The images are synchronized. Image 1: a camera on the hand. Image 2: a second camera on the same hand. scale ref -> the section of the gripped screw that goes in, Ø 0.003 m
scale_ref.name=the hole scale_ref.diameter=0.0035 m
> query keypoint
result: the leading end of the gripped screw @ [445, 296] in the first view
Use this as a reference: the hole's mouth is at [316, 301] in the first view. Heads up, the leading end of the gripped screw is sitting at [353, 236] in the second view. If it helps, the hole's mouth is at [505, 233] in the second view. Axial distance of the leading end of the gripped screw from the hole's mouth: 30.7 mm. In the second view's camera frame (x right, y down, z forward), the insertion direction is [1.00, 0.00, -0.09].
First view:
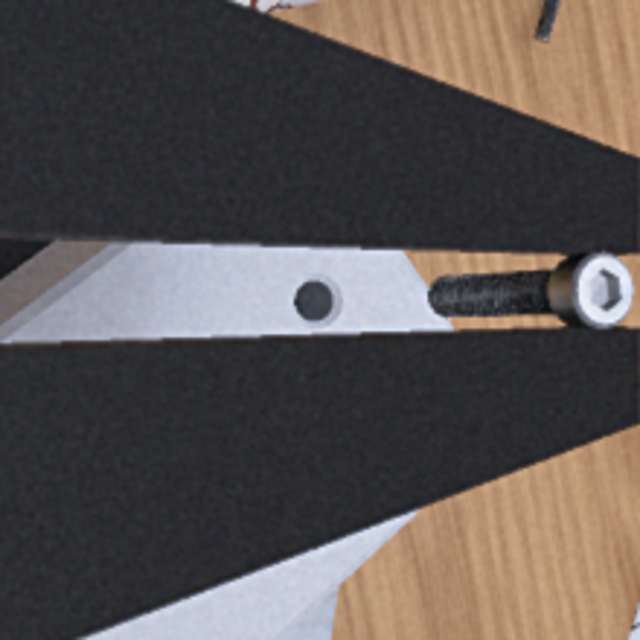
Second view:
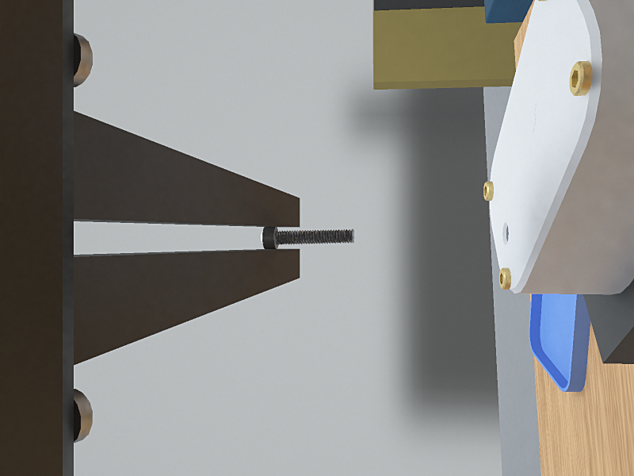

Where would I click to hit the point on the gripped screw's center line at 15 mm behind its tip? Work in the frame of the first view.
[570, 291]

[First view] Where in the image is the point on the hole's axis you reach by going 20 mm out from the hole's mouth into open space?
[426, 302]

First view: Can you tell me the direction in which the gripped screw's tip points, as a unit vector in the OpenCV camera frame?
[-0.63, 0.02, 0.78]

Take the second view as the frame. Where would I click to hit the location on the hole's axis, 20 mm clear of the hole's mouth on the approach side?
[406, 233]

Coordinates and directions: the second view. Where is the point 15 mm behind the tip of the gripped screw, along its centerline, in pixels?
[280, 237]

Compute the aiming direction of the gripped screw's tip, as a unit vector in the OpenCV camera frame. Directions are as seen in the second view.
[0.99, -0.02, -0.15]

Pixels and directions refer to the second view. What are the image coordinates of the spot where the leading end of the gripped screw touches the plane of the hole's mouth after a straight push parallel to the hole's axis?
[510, 236]

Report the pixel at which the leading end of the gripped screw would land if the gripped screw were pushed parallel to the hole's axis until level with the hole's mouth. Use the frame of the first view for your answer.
[270, 295]

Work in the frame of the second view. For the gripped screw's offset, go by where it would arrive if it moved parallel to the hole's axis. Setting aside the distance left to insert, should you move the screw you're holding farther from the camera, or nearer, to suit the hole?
Farther

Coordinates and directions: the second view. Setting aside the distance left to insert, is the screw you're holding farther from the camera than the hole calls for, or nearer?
Nearer

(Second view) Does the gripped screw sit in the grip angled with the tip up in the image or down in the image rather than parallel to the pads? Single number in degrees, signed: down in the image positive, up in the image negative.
-1.3

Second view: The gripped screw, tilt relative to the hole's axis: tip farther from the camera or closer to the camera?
closer

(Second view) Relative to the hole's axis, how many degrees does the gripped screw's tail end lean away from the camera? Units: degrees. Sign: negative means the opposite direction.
+3.3

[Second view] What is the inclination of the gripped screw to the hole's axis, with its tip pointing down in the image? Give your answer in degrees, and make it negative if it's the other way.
-1.3

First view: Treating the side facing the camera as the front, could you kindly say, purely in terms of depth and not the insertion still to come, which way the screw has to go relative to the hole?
Toward the back

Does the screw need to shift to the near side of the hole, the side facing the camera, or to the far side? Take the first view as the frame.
far
